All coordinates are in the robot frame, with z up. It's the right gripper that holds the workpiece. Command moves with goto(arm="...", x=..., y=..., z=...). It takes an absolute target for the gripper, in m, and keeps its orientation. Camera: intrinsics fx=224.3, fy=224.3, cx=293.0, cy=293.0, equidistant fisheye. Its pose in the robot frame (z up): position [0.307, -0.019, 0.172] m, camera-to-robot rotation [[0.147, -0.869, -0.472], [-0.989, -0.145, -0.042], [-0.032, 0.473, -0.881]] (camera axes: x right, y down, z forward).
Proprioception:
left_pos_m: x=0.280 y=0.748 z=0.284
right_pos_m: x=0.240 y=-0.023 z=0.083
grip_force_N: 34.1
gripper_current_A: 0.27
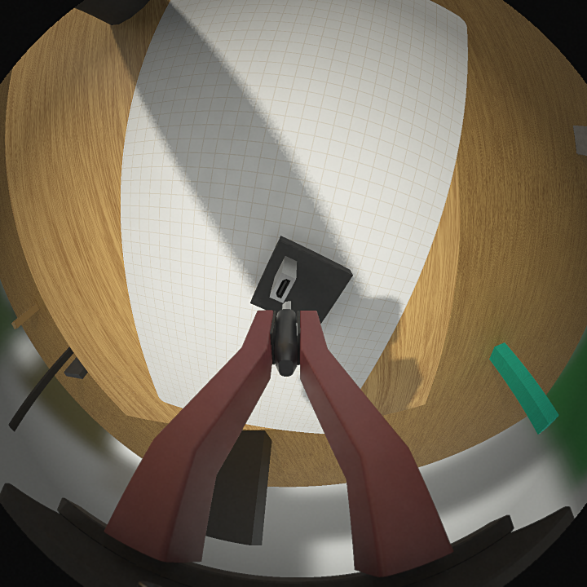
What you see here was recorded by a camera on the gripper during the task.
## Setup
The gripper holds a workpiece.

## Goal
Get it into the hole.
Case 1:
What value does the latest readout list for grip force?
34.1 N
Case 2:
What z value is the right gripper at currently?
0.083 m
